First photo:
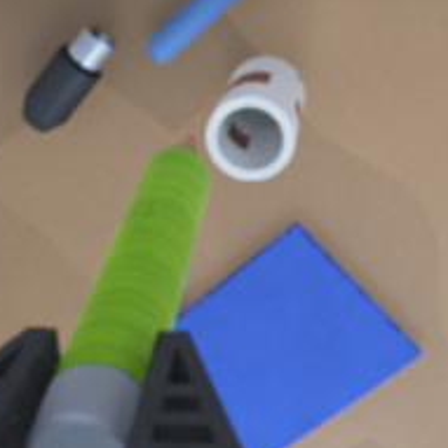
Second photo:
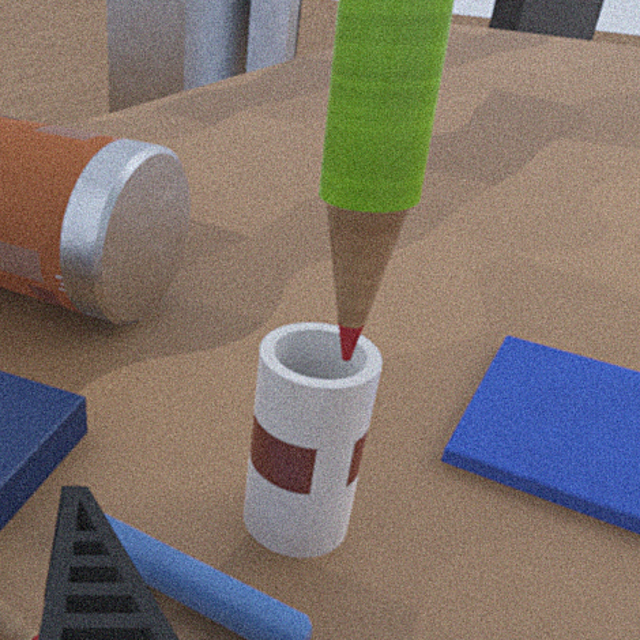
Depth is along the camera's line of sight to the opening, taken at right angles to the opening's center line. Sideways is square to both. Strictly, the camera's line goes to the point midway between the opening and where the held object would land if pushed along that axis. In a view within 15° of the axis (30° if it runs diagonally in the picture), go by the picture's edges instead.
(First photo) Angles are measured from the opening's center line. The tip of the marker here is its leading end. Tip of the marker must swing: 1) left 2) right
2
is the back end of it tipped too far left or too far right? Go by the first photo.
right
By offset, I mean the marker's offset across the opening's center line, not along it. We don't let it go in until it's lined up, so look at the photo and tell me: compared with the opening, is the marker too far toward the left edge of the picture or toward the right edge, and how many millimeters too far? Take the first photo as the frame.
Toward the left edge, 15.7 mm
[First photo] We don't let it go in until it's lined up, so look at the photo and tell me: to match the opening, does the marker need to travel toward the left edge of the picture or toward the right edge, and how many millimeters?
Toward the right edge, 15.7 mm
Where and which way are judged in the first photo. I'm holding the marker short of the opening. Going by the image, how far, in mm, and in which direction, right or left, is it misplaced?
15.7 mm, left
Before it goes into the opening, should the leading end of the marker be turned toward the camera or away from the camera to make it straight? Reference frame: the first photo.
toward
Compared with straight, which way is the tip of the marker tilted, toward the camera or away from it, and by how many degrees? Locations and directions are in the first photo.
Away from the camera, 2°
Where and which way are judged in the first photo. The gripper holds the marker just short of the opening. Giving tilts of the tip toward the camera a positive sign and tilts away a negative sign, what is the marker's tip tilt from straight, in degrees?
-2°
